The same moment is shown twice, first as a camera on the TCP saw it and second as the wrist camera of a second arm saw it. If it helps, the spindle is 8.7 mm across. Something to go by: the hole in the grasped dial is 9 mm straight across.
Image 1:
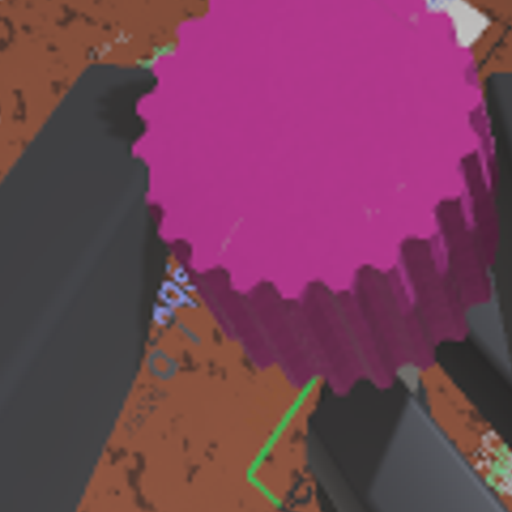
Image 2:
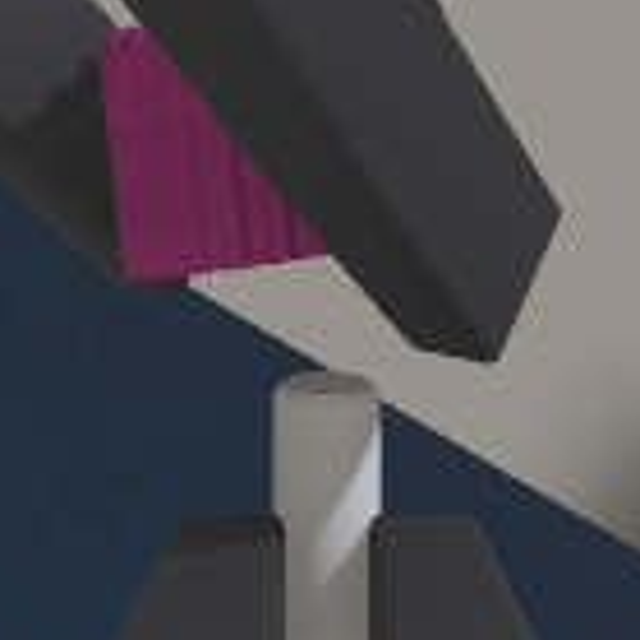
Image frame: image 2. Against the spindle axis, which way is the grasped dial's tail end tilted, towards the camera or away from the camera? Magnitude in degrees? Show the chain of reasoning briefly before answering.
If it were straight, the grasped dial would be seen about 80° from end-on
It's seen about 88° from end-on
Its tail end leans 88 - 80 = 8° away from the camera, so its leading end points towards the camera
So: 8 degrees away

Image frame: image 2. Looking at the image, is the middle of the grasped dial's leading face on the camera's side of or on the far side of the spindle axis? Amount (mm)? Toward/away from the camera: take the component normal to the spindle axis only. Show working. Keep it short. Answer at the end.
Image 2: leading end at [284, 255], spindle at [326, 382]
Image 1: leading end at [350, 222], spindle at [387, 255]
Let g be the gap along the axis, d the offset away from image 2's camera, and s the offset to the right in image 2
s ≈ -3.5 mm
In image 2 it looks 10.1 mm out along the axis: 0.97 g + 0.25 d = 10.1
In image 1 it looks -3.3 mm across the axis (right is positive): -0.75 d + 0.66 s = -3.3
Solving: g = 10.1 mm, d = 1.3 mm
So: 1.3 mm to the far side

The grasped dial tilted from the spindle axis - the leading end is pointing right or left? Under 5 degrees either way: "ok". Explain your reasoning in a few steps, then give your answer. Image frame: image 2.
Leading end at [284, 255]
10 mm back along its center line: [267, 134]
If it were straight, that would be at [284, 133]
The difference has a component of 17.0 px left
At about 11.97 px/mm, that's 17.0 / 11.97 = 1.4 mm
Its tail end leans asin(1.4 / 10) = 8° that way, so its leading end points right
So: right

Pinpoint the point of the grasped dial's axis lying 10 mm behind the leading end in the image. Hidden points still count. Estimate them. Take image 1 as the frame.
[328, 169]

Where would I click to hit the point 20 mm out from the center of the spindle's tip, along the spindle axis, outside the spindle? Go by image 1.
[396, 152]

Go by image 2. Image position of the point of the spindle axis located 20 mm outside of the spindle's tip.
[326, 136]

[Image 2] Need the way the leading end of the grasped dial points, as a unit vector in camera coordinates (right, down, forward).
[0.14, 0.98, -0.15]

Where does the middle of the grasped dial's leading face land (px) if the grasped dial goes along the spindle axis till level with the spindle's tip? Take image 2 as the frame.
[284, 378]

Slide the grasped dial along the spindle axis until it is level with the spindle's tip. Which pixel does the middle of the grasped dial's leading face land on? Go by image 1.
[348, 270]

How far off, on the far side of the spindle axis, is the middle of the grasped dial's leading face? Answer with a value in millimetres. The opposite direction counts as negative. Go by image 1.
-1.6

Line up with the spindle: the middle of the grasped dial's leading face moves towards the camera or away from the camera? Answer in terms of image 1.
away
